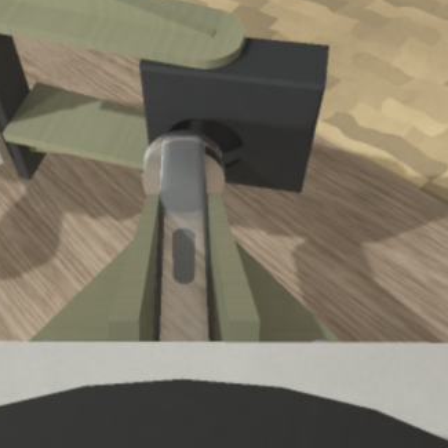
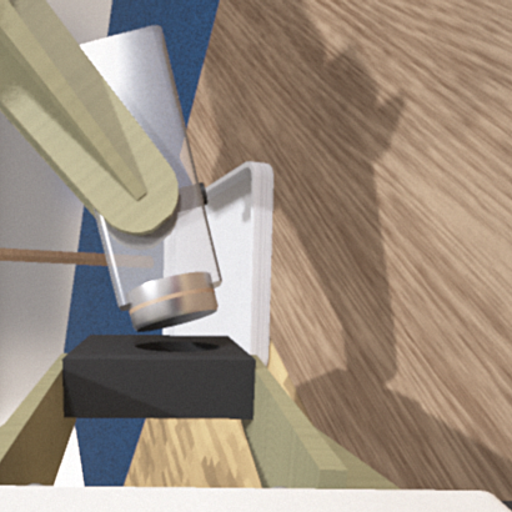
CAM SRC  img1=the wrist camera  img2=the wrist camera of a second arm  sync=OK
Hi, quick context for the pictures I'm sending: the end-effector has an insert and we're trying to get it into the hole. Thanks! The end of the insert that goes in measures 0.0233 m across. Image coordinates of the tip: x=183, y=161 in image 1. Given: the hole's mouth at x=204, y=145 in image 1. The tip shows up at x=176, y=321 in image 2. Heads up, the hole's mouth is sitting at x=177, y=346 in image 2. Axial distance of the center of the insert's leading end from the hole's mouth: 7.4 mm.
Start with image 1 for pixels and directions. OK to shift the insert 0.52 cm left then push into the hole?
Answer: Not yet. That move goes the wrong way. Swing the insert's back end 8.9° left and 16.1° away from the camera, pivoting on its tip. Move the insert 0.52 cm right. Then slide it straight in.
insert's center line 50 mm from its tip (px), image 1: x=183, y=292
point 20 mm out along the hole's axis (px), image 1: x=192, y=199
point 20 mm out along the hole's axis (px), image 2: x=178, y=273
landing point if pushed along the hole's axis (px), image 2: x=176, y=348
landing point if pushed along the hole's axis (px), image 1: x=188, y=142
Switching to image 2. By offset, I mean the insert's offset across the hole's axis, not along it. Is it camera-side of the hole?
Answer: Yes.
